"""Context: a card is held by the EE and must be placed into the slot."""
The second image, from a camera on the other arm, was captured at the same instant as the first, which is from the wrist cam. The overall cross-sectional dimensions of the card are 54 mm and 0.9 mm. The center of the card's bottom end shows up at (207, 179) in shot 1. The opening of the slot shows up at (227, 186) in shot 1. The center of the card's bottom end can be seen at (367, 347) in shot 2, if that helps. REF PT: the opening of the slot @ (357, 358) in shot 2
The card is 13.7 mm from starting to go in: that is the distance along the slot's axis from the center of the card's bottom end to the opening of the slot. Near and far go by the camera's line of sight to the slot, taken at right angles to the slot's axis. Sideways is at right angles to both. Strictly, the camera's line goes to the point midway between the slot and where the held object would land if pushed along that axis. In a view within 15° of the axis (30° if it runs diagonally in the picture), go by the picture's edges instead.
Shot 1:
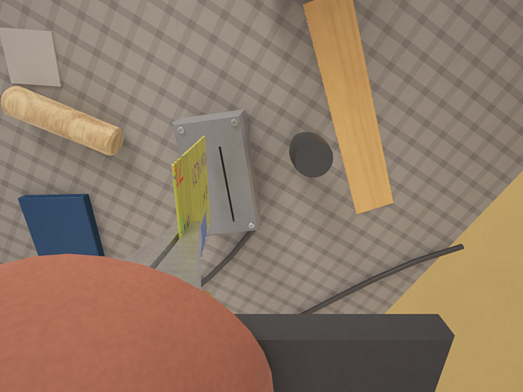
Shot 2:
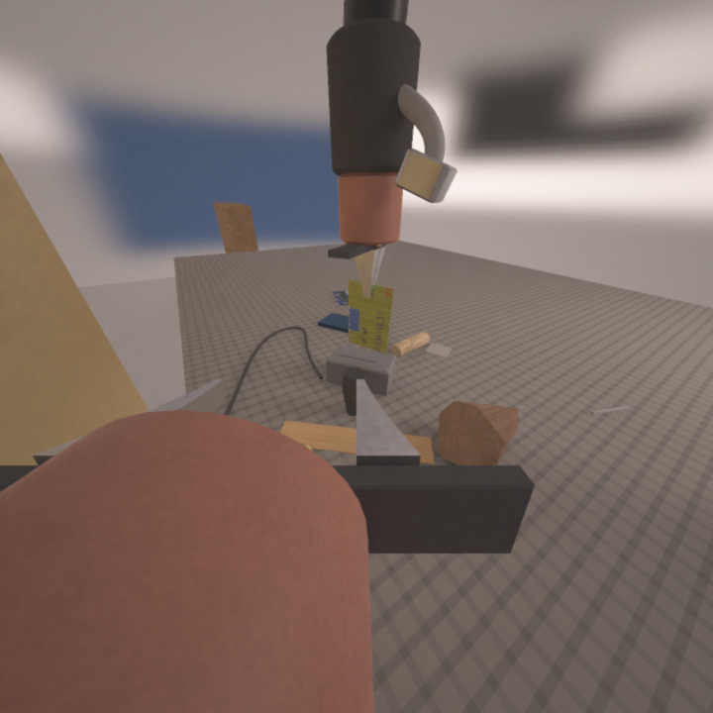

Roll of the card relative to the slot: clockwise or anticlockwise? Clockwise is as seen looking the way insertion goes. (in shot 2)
clockwise

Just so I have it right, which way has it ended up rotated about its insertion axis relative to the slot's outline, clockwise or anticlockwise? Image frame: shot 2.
Clockwise

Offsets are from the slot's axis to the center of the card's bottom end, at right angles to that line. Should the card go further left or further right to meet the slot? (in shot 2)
left

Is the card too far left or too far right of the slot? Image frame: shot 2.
right

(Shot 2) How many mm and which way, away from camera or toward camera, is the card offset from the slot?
6 mm away from the camera.

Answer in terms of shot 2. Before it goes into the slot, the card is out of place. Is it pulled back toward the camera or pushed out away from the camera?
Pushed out

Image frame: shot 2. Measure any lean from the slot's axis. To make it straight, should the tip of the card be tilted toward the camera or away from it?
The tip should be tilted 5.7° toward the camera.
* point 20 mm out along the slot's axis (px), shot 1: (223, 196)
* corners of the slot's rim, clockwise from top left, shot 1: (218, 147), (221, 147), (234, 220), (232, 220)
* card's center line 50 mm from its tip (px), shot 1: (196, 207)
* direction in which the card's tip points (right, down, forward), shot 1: [-0.09, -0.31, 0.95]
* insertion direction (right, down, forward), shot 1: [0.00, -0.35, 0.94]
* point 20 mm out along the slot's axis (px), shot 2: (357, 345)
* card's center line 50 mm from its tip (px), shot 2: (369, 313)
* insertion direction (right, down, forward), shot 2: [-0.02, 0.84, 0.54]
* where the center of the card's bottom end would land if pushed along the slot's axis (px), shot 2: (366, 356)
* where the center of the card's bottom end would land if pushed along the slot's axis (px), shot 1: (210, 173)

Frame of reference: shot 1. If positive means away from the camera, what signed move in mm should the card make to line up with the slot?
+3 mm

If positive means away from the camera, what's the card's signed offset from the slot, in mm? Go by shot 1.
-3 mm

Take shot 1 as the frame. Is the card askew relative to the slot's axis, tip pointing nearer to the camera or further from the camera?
further

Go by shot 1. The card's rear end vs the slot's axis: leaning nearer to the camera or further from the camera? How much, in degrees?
nearer, 4.7°
